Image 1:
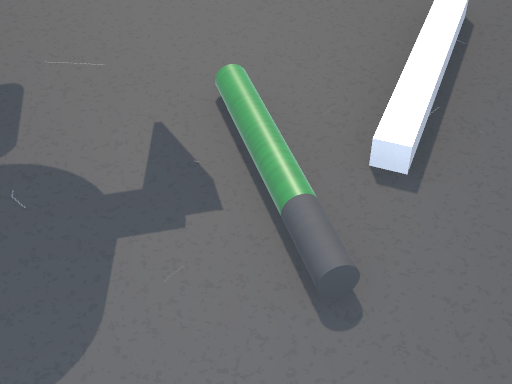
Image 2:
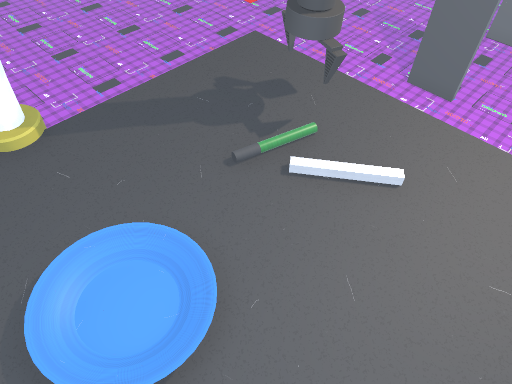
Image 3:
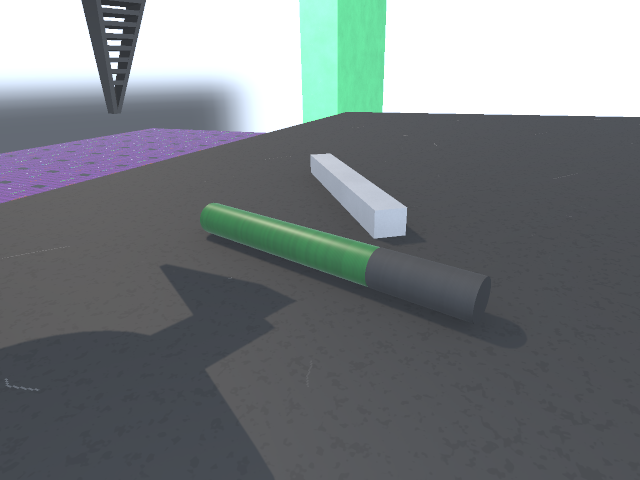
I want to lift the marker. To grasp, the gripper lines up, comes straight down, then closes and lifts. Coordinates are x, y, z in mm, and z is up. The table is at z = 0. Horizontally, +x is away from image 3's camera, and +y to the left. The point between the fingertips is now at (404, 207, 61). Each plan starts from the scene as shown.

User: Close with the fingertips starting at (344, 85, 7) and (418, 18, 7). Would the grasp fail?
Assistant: No

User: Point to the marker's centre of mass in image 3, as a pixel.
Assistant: (316, 249)

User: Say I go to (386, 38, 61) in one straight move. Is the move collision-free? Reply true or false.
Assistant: true

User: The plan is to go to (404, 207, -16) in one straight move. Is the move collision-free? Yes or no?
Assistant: No

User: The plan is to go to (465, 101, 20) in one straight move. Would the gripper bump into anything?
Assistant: No.
